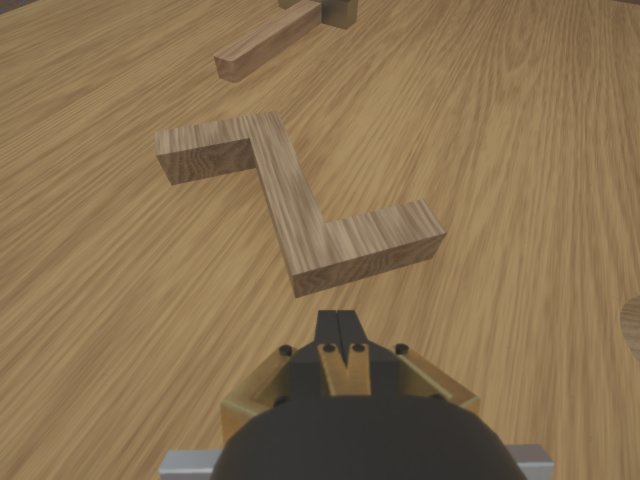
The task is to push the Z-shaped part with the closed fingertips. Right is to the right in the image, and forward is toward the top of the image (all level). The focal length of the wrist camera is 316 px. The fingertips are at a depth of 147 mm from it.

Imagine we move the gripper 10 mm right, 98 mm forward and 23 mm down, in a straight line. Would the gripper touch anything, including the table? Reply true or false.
true
